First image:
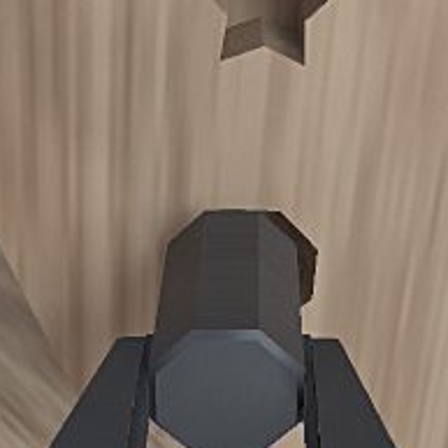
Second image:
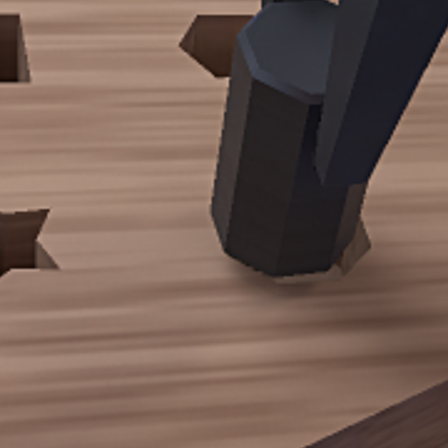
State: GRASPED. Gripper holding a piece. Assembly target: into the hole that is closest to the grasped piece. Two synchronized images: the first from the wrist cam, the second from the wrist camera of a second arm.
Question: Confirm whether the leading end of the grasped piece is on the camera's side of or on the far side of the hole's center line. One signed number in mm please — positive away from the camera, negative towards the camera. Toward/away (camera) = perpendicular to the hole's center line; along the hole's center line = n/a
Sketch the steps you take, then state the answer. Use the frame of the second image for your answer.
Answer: The second image: leading end at [281, 229], hole at [292, 228]
The first image: leading end at [232, 264], hole at [245, 271]
Let g be the gap along the axis, d the offset away from the second image's camera, and s the offset to the right in the second image
s ≈ -1.9 mm
In the second image it looks -0.6 mm out along the axis: 0.73 g + 0.68 d = -0.6
In the first image it looks -2.3 mm across the axis (right is positive): 0.89 d - 0.46 s = -2.3
Solving: g = 2.5 mm, d = -3.6 mm
=> -3.6

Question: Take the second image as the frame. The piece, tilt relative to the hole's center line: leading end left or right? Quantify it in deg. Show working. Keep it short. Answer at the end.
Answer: Leading end at [281, 229]
30 mm back along its center line: [308, 96]
If it were straight, that would be at [309, 91]
The difference has a component of 0.6 px left
At about 6.37 px/mm, that's 0.6 / 6.37 = 0.1 mm
Its tail end leans asin(0.1 / 30) = 0° that way
=> 0°

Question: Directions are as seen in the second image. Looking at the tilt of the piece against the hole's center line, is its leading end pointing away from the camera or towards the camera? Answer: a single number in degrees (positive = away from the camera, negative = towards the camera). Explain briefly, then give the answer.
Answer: If it were straight, the piece would be seen about 47° from end-on
It's seen about 45° from end-on
Its tail end leans 47 - 45 = 2° towards the camera, so its leading end points away from the camera
=> 2

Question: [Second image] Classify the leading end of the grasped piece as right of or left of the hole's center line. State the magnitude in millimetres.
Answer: 1.9 mm left
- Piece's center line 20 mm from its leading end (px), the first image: [229, 323]
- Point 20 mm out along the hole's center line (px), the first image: [248, 333]
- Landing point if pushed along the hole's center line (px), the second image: [278, 239]
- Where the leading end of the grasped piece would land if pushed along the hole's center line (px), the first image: [232, 256]

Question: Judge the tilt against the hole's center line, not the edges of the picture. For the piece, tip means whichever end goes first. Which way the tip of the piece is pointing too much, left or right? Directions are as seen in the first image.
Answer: It points too much to the right.

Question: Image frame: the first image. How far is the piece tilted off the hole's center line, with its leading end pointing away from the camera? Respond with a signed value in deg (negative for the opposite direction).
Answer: 1

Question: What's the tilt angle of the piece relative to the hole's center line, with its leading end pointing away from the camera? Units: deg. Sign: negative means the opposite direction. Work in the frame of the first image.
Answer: 1

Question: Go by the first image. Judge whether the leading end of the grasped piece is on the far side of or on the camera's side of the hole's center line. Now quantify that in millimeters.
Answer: 3.3 mm to the camera's side

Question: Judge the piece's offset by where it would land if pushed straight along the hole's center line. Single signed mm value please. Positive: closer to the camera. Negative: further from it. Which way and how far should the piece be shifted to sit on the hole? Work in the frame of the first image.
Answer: -3.3
